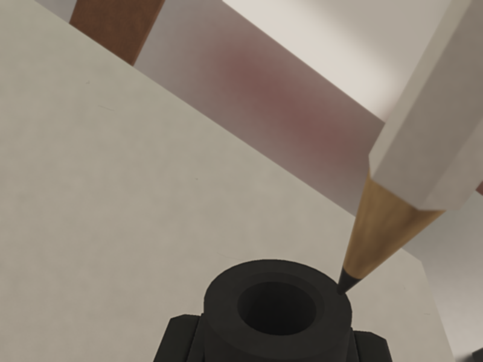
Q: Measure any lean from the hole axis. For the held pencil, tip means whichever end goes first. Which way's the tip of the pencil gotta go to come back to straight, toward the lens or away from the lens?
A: Toward
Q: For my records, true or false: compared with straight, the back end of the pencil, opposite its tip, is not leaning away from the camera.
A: True
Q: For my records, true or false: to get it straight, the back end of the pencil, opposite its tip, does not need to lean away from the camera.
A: False
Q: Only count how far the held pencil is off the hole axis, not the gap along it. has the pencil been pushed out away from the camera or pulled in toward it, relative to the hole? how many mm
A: pulled in toward the camera, 2.0 mm
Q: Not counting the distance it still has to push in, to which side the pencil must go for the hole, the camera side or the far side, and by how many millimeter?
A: To the far side, 2.0 mm.
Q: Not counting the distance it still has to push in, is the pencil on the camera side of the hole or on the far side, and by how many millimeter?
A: On the camera side, 2.0 mm.
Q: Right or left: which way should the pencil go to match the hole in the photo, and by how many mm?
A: Left, 7.4 mm
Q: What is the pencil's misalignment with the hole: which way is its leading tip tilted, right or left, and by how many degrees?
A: Left, 16 degrees
